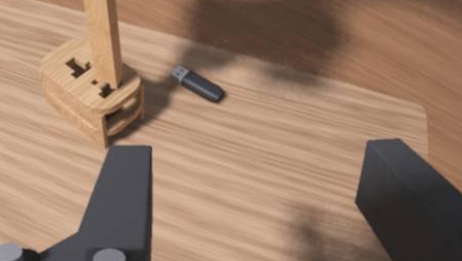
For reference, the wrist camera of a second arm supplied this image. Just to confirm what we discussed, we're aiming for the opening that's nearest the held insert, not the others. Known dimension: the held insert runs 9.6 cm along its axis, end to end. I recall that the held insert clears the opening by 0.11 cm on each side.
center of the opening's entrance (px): (104, 84)
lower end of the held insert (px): (108, 79)
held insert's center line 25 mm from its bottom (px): (104, 50)
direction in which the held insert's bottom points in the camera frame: [0.02, 0.75, 0.66]
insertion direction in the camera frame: [-0.02, 0.72, 0.69]
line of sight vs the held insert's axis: 47.5 degrees
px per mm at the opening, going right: 1.5
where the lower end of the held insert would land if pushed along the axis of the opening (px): (109, 81)
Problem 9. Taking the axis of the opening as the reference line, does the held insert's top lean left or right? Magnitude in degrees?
left, 1.9 degrees
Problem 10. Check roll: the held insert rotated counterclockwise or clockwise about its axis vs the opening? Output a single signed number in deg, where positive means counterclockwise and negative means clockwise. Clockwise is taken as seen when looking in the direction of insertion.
29.1
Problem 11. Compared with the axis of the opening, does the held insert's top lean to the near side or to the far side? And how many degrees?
far side, 2.3 degrees
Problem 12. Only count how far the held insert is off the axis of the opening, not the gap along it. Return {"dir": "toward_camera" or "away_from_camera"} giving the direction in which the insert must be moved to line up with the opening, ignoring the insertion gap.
{"dir": "toward_camera"}
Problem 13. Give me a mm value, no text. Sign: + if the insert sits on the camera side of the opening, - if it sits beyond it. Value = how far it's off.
-2.9
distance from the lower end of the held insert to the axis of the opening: 4.2 mm
